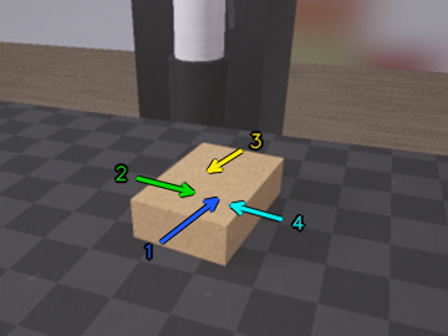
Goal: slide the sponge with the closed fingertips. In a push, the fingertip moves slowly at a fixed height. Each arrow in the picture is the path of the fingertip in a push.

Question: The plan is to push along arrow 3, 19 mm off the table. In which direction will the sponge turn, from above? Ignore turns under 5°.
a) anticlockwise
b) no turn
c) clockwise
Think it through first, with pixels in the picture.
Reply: The push goes from (240, 150) to (209, 170).
In the picture, it goes mostly left.
The center of mass is at (212, 195). Projected to the push's height, it's at (212, 189).
The push's line passes above the center of mass.
Pushing left, above the center of mass, turns it counterclockwise.
Answer: a
